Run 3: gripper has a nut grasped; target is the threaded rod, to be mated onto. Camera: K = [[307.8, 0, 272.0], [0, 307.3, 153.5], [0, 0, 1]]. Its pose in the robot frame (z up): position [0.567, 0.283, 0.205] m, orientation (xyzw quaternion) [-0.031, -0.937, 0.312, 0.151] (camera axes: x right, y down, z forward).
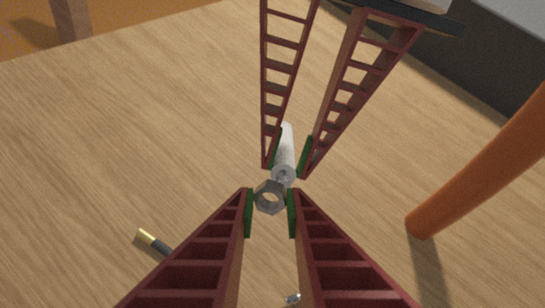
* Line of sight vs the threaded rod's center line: 27.9°
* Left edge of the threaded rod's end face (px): (275, 186)
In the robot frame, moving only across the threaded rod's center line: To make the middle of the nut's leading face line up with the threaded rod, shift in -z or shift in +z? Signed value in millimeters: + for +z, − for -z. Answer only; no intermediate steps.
-5
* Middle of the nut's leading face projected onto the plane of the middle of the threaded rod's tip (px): (273, 172)
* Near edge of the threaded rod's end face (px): (283, 180)
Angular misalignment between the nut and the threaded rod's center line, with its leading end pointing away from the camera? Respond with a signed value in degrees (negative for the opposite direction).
-4.1
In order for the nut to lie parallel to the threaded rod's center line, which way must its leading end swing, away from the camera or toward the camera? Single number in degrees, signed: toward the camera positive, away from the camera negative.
-4.1
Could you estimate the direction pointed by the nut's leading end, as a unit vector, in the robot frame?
[-0.44, -0.82, -0.37]
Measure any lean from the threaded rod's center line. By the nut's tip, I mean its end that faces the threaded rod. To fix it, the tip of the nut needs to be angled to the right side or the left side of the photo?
It needs to be angled to the left side.
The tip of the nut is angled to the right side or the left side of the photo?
It is angled to the right side.
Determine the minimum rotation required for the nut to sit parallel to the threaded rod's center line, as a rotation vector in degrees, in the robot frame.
[5, -6, 7]
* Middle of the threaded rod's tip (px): (283, 187)
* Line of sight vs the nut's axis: 34.6°
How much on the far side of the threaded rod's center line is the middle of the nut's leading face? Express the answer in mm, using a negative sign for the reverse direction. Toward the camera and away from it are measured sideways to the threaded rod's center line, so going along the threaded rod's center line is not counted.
-8
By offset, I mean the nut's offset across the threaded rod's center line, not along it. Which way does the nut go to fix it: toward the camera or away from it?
Away from the camera, 8 mm.
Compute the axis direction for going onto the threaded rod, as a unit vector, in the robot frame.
[-0.30, -0.83, -0.48]
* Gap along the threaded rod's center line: 20 mm
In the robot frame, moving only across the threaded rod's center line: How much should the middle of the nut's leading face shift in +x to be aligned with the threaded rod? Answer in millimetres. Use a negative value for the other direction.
-6
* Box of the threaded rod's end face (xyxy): [275, 180, 290, 193]
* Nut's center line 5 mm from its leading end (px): (269, 199)
